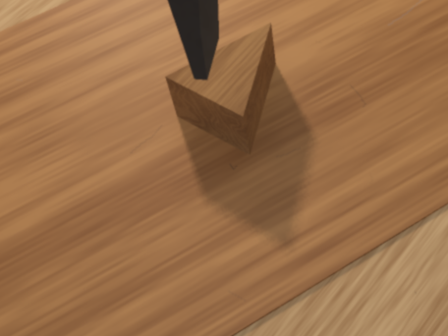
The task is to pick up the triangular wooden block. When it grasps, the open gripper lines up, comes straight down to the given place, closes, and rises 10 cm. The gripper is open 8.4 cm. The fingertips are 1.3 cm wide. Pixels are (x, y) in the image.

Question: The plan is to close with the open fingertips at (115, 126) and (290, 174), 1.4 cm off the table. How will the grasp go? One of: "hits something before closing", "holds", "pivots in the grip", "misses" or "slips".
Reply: misses
